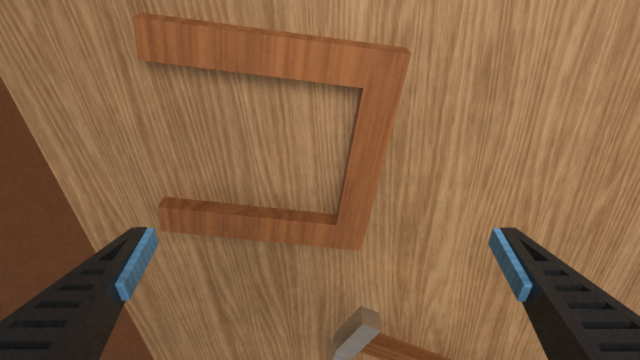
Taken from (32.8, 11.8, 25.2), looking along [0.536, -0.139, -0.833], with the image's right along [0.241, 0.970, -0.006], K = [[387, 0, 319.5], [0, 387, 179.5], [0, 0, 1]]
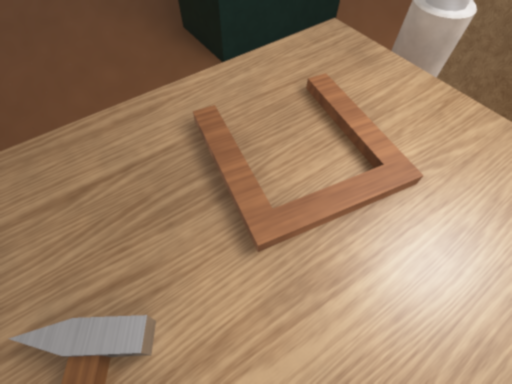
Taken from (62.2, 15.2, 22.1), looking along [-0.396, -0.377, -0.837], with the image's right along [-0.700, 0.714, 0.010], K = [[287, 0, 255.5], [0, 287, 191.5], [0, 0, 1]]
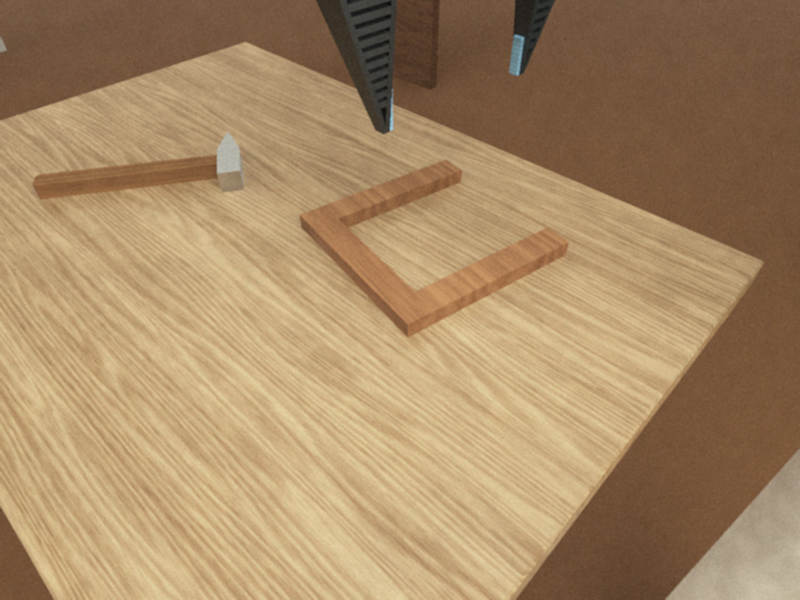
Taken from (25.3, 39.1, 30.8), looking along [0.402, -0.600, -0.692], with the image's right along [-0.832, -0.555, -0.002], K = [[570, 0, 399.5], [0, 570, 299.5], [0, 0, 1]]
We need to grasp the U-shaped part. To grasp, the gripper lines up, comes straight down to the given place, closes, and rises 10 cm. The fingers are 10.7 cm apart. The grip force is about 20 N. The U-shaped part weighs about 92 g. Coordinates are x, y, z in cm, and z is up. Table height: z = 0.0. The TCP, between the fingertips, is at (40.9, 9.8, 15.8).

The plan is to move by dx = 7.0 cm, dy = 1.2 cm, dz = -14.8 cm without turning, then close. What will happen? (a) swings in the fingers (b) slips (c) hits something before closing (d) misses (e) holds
e

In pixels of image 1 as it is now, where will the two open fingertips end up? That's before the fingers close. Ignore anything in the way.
(287, 166) and (434, 166)

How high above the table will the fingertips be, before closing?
1.0 cm

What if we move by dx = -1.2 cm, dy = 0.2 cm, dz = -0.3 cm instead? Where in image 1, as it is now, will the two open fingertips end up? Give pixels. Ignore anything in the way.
(149, 199) and (493, 199)

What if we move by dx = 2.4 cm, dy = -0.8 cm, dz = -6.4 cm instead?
(211, 186) and (427, 186)

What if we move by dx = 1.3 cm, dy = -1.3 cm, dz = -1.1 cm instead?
(152, 246) and (443, 246)

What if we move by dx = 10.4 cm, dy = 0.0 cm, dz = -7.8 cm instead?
(277, 272) and (446, 273)

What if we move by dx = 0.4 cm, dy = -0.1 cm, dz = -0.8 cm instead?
(167, 228) and (477, 228)

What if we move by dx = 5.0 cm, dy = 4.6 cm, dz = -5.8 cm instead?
(329, 213) and (544, 213)

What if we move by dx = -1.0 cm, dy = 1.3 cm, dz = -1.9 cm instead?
(197, 170) and (507, 170)
